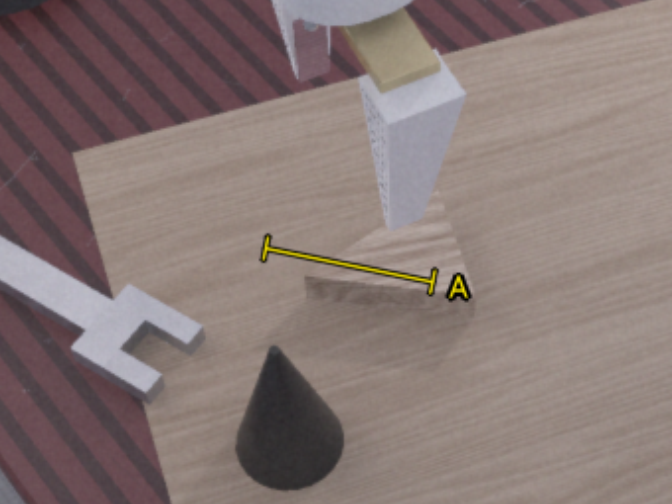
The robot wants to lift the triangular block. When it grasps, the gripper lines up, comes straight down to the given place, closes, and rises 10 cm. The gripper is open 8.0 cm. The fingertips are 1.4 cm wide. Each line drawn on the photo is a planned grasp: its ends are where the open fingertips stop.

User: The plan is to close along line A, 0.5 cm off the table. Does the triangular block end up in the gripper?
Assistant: No
